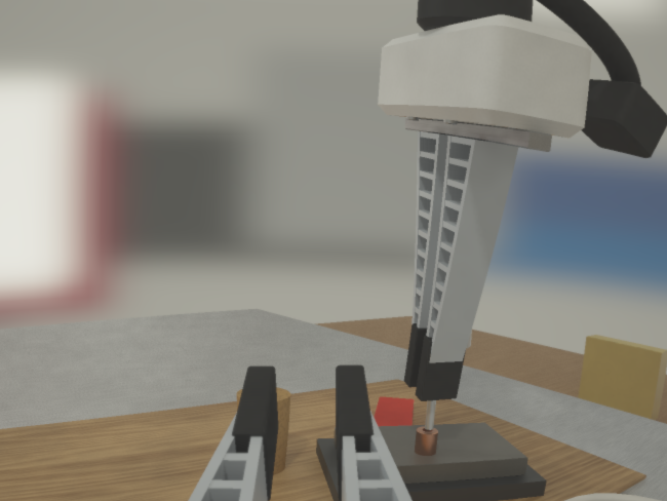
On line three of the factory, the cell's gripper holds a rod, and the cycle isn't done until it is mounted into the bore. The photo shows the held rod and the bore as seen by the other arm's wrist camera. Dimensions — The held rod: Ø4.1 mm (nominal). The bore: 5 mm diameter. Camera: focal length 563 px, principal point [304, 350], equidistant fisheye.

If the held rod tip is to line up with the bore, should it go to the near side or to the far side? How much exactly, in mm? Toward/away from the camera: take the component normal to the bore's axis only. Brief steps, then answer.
Tip at [429, 428], bore at [427, 430]
Gap along the axis ≈ 1.3 mm
Pushed straight in, it lands at [428, 431]
Its miss has a component of 1.0 px to the near side
Scale that way ≈ 0.73 px/mm
Offset = 1.0 / 0.73 = 1.4 mm
Final answer: Far side, 1.4 mm
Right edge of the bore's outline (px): [432, 430]
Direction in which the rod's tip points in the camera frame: [-0.03, 0.98, 0.21]
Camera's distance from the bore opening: 26.4 cm
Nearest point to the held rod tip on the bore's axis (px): [427, 427]
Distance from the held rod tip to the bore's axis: 1.5 mm
